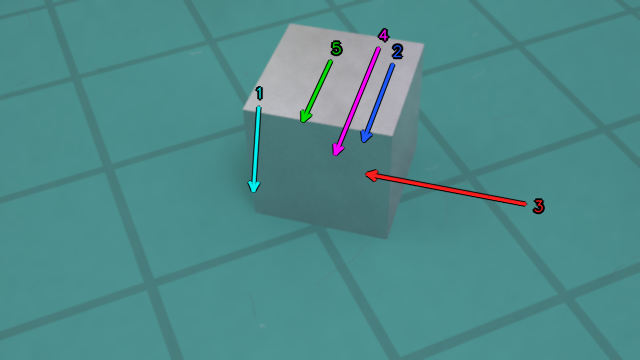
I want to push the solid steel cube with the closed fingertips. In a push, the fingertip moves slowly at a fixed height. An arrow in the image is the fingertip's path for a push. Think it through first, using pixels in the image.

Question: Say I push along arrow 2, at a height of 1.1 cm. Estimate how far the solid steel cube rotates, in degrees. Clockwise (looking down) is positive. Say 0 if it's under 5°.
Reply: Center of mass: (337, 130)
Path: (392, 64) to (363, 140)
Looking along the push, its line passes 0.6 cm left of the center of mass.
Pushing on the left turns it clockwise.
Answer: 23
